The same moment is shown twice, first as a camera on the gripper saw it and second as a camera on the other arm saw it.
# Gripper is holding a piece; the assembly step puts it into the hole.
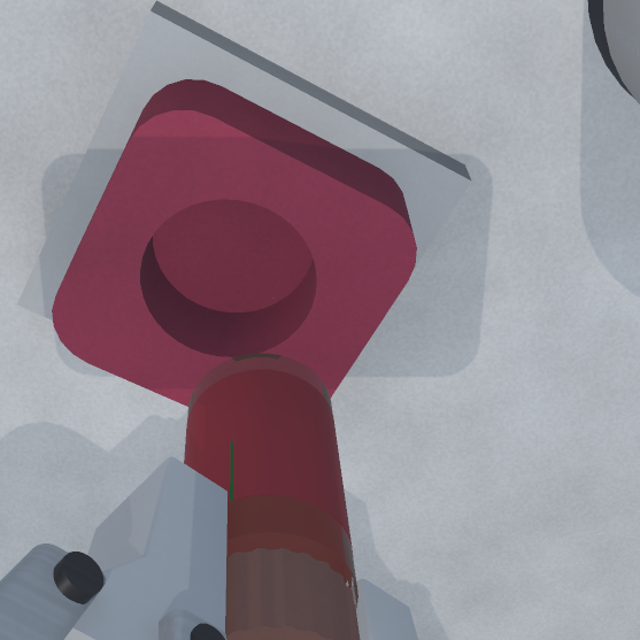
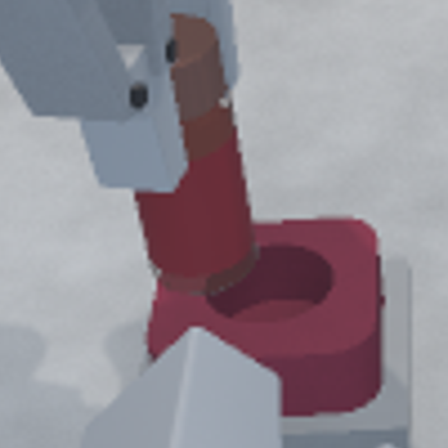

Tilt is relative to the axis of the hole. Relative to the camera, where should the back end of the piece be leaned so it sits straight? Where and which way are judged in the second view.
Away from the camera
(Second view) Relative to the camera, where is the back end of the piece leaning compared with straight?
Toward the camera
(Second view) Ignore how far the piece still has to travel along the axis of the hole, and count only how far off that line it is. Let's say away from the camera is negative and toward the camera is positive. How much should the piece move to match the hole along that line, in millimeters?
-9.8 mm
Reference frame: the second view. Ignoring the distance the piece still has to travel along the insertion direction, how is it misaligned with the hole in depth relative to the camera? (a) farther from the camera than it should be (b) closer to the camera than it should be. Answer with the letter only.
b
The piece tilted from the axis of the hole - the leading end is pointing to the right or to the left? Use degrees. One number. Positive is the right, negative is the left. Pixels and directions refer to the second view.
0
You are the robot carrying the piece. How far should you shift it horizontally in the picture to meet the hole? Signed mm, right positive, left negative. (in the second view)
+13.2 mm
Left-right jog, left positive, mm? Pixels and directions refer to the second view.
-13.2 mm
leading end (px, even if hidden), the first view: (260,406)
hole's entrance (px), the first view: (228,281)
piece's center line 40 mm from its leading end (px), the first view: (266,588)
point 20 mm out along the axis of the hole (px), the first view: (220,341)
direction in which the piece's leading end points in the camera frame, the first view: [-0.05, -0.50, 0.86]
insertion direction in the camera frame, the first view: [0.00, -0.48, 0.88]
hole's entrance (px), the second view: (269,282)
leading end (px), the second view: (205,265)
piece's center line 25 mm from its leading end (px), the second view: (186,172)
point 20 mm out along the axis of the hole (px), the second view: (257,209)
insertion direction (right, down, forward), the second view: [0.11, 0.87, 0.48]
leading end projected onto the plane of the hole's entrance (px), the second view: (215,318)
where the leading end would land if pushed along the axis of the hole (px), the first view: (262,360)
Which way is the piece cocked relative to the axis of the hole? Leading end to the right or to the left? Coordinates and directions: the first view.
left
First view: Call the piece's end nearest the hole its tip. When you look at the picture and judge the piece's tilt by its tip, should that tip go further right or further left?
The tip should go further right.
